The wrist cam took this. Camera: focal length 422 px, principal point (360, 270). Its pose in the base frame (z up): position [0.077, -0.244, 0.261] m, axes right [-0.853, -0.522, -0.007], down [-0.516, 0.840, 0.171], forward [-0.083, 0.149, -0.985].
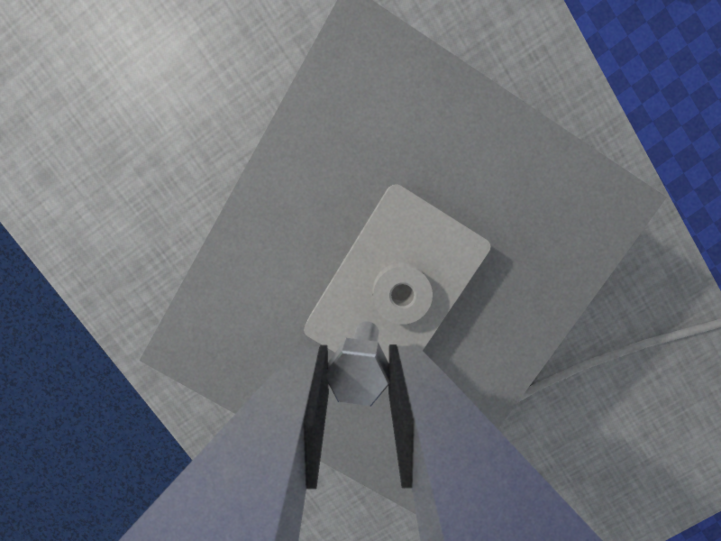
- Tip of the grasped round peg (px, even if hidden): (367, 331)
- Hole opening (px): (402, 295)
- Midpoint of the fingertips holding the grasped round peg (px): (358, 369)
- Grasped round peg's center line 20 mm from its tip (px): (361, 358)
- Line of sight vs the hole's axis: 14°
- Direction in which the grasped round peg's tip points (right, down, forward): [0.11, -0.26, 0.96]
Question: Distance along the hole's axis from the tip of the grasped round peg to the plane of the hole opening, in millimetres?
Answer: Unclear from nearly end-on: about 7 to 23 mm. A look from the side would help.
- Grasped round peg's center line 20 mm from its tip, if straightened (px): (368, 352)
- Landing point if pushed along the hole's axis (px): (367, 321)
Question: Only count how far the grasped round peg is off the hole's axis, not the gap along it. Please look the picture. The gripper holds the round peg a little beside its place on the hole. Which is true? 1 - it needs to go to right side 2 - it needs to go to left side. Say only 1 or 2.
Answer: 1
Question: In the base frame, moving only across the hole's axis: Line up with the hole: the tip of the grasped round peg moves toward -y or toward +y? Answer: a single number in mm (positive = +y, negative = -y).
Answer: -15.2
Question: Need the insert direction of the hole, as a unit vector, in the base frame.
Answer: [0.00, 0.00, -1.00]
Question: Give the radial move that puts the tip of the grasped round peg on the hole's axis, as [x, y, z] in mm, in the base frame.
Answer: [-6.0, -15.2, 0.0]
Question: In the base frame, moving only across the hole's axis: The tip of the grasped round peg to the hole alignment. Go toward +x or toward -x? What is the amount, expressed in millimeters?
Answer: 6.0 mm -x
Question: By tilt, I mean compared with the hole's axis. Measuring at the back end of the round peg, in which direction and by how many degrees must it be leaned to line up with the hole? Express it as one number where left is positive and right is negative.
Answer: -7°
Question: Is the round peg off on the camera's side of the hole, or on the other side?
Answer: the other side
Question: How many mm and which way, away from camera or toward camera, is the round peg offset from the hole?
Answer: 7.2 mm away from the camera.
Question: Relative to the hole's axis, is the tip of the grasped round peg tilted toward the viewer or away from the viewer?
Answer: Toward
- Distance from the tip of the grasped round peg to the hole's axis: 16.4 mm
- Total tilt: 8°
